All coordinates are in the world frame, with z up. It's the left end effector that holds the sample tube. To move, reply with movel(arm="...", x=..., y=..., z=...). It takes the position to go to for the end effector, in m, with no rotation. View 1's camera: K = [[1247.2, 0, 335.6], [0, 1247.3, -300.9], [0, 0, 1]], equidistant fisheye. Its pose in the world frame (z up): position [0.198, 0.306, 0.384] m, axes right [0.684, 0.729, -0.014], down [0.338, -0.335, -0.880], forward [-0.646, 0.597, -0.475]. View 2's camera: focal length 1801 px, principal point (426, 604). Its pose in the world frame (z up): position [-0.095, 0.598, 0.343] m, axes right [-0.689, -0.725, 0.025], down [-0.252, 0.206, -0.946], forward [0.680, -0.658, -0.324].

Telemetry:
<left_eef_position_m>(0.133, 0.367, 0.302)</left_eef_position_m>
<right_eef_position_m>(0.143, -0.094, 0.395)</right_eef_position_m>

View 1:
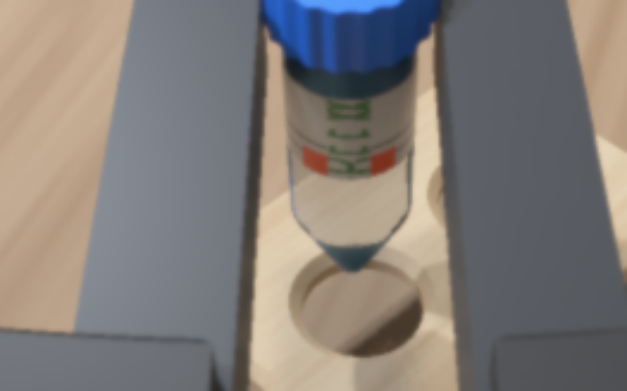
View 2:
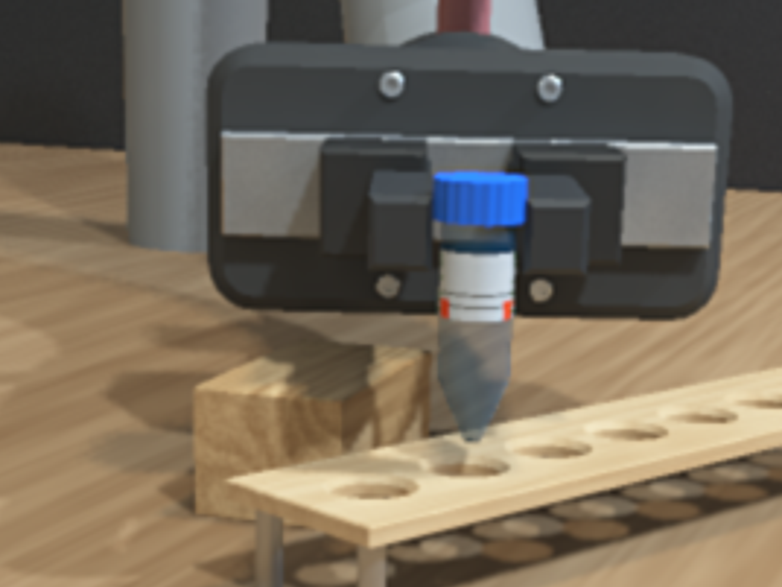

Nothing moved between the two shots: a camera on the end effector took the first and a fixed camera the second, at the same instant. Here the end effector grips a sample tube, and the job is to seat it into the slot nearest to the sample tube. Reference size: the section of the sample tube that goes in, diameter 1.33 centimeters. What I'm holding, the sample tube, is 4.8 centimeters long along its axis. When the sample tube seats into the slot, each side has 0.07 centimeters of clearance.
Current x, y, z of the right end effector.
(0.143, -0.094, 0.395)

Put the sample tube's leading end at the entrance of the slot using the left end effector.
movel(arm="left", x=0.135, y=0.367, z=0.297)
